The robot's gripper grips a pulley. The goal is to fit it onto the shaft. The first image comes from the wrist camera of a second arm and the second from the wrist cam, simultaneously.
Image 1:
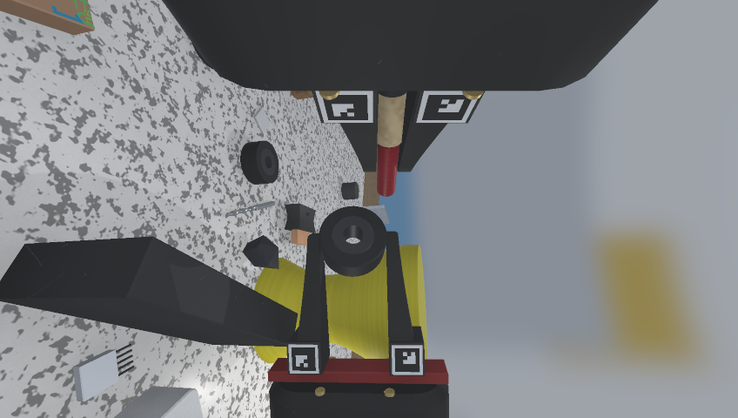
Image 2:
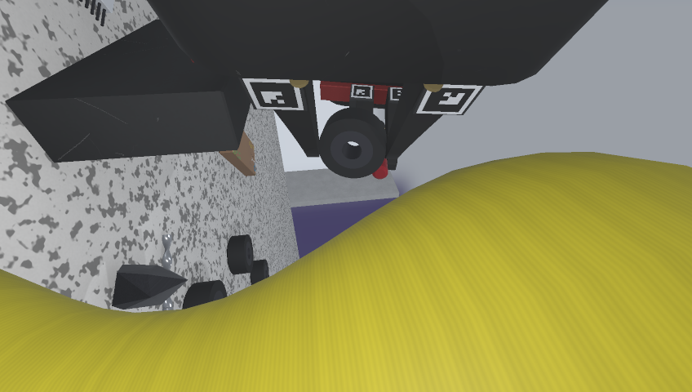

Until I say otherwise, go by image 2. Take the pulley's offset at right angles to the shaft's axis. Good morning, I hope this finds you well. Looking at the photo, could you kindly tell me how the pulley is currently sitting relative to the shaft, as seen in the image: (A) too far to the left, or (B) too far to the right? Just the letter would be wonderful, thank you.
A
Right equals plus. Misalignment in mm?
-14.2 mm
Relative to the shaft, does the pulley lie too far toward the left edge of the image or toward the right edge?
It lies too far toward the left edge.
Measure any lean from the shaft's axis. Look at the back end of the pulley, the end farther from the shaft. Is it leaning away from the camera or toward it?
Away
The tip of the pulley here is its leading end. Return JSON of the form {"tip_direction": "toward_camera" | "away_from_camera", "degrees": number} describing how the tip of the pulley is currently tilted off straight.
{"tip_direction": "toward_camera", "degrees": 3}
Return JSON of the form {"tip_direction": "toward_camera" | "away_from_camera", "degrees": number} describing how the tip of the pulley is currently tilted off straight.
{"tip_direction": "toward_camera", "degrees": 3}
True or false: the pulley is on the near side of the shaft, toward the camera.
True
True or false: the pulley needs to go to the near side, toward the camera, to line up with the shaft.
False
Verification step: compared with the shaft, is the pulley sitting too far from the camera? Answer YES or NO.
NO
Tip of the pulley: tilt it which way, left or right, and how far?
4° to the left
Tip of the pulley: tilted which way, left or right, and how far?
4° to the right
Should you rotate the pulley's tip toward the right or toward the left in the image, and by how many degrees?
Toward the left, 4°
